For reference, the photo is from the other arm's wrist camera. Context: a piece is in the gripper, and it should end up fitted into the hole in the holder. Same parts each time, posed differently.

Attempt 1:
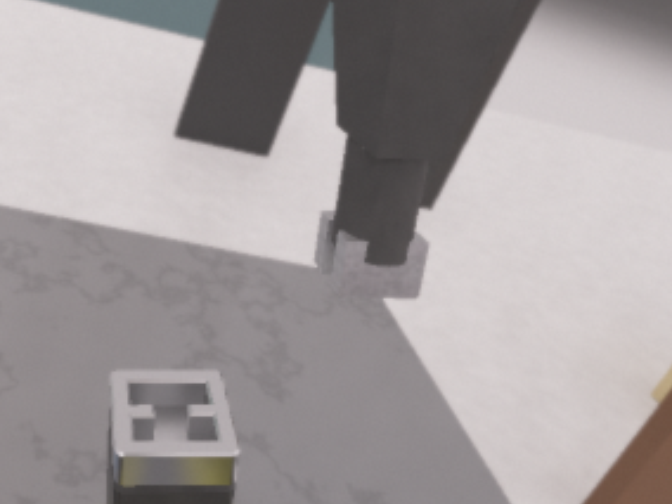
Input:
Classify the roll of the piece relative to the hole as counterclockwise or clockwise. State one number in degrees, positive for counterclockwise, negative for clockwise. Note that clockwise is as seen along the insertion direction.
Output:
0.6
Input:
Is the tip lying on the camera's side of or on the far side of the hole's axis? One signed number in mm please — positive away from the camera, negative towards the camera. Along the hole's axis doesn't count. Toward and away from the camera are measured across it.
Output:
7
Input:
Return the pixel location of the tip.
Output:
(363, 281)
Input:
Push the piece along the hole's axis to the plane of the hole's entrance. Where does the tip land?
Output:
(335, 408)

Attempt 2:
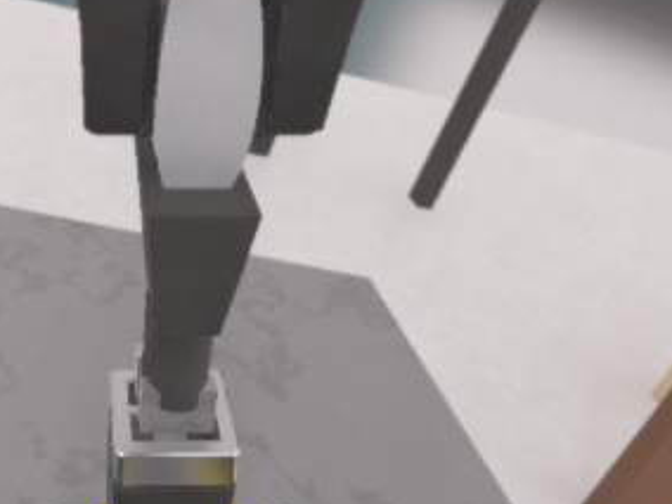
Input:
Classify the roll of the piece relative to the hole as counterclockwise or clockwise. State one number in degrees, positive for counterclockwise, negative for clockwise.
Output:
0.0
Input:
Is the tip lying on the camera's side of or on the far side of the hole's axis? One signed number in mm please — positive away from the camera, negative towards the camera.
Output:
0
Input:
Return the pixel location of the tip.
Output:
(171, 407)
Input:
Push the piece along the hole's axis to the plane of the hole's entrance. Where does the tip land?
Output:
(171, 408)

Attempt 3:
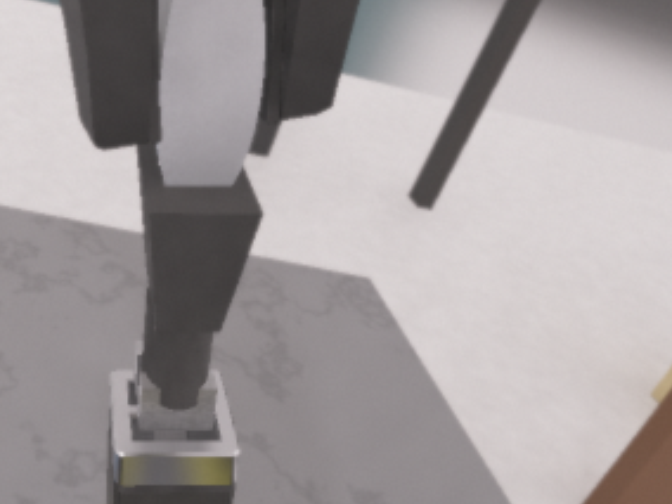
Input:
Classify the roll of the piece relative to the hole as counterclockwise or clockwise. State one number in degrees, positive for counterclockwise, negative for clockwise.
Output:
0.0
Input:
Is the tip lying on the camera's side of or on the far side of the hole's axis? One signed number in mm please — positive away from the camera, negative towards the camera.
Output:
1
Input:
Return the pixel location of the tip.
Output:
(171, 405)
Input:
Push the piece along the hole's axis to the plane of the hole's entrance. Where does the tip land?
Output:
(171, 406)
